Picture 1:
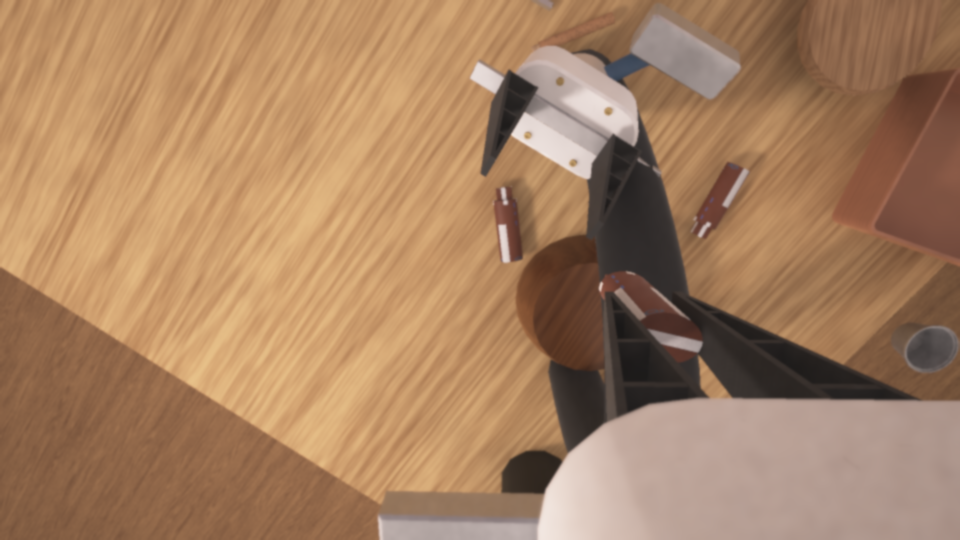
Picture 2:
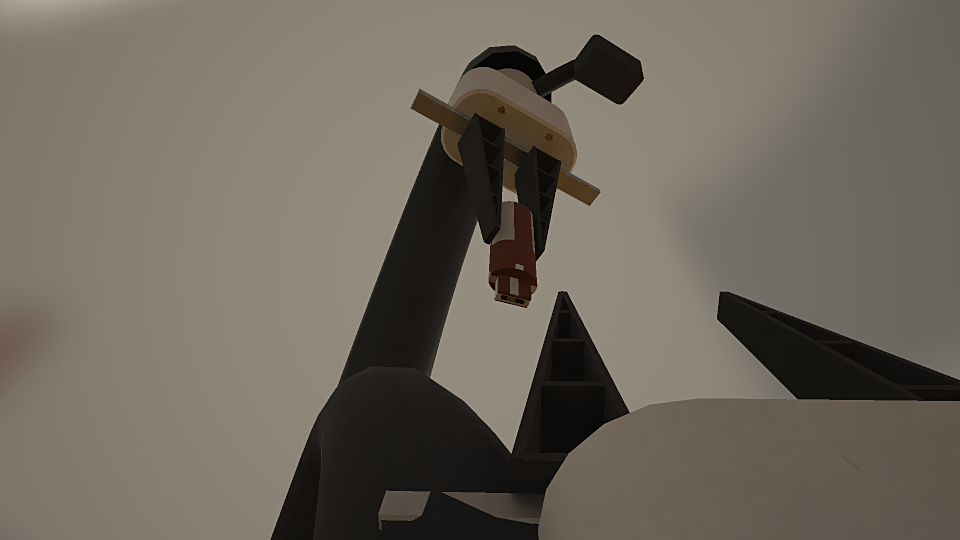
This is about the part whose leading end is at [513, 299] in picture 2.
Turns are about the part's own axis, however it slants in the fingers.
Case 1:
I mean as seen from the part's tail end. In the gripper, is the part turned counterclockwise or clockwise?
clockwise
